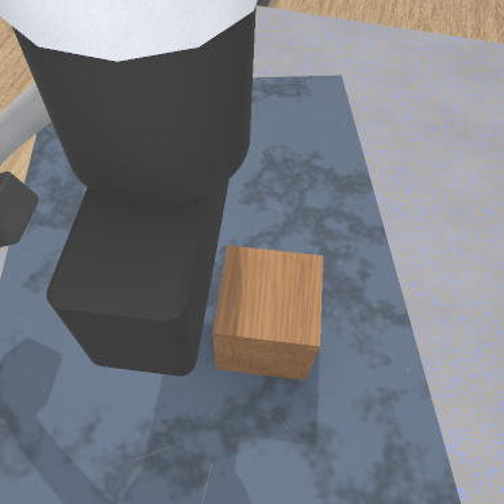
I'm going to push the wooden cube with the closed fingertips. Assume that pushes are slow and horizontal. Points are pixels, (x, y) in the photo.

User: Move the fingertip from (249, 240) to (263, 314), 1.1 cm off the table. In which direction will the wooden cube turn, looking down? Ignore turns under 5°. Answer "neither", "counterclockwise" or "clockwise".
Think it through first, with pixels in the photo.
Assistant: In the photo, it goes mostly down.
The center of mass is at (267, 314). Projected to the push's height, it's at (265, 326).
The push's line passes through the center of mass.
Pushing down, through the center of mass, slides it with almost no turn.
Answer: neither
